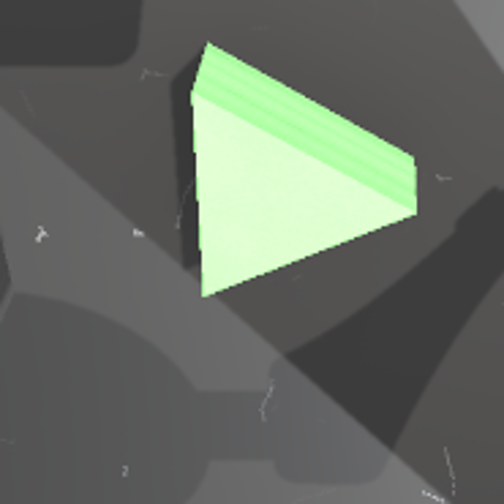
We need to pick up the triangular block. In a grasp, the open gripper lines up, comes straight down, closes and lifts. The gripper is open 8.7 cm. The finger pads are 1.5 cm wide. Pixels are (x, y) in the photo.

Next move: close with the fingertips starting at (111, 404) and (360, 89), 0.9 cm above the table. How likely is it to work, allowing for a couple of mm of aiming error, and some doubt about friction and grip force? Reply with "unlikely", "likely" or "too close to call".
likely
